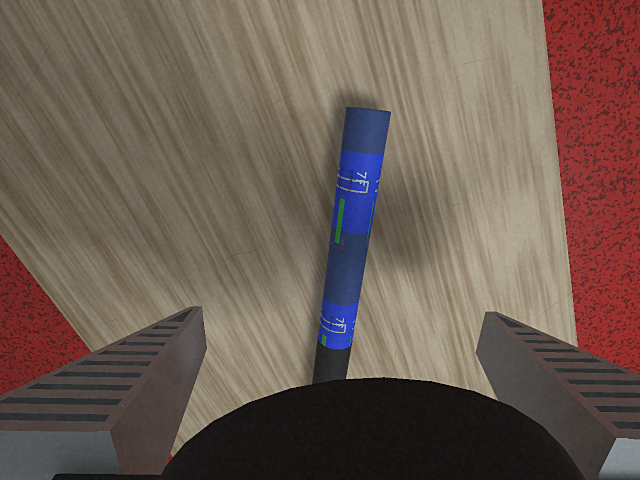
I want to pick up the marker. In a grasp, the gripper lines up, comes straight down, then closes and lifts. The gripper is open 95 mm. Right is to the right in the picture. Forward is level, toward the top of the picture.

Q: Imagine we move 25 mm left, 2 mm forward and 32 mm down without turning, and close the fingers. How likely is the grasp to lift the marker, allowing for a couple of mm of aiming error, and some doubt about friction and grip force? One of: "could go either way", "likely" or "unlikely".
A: could go either way
